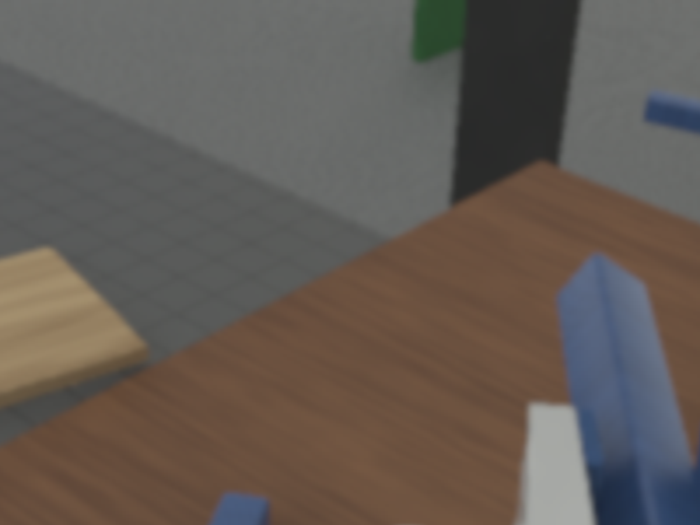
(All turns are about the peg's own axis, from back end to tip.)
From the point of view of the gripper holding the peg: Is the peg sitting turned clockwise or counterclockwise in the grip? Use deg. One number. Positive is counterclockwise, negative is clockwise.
-32
